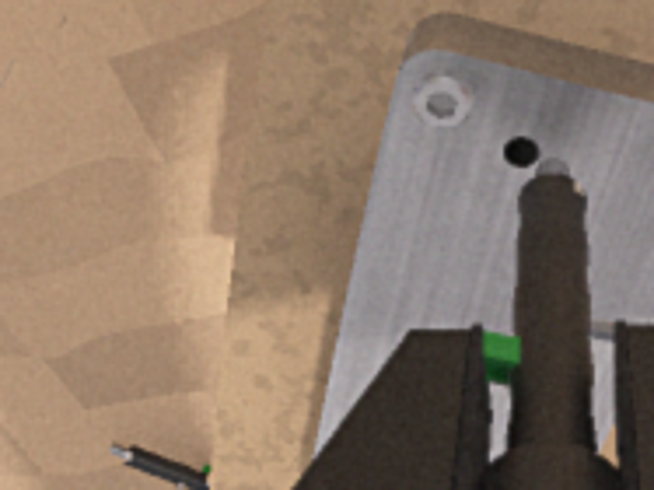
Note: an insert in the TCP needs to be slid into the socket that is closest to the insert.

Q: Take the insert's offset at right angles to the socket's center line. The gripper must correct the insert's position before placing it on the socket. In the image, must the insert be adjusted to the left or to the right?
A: To the left
